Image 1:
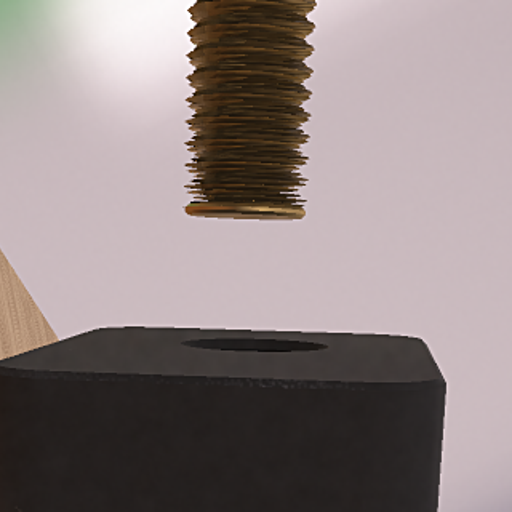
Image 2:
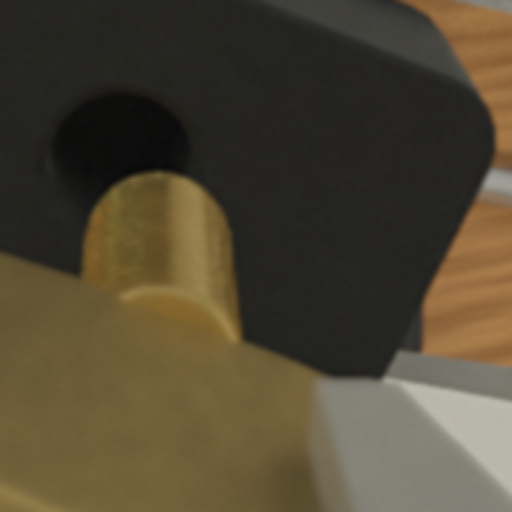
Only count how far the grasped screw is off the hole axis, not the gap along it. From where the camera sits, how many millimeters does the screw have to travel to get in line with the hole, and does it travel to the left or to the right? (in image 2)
2.3 mm, to the left
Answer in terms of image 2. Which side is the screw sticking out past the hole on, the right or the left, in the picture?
right
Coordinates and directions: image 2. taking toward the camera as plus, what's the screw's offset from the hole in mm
-2.0 mm
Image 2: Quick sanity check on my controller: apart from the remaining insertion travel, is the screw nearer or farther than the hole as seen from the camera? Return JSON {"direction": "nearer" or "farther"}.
{"direction": "farther"}
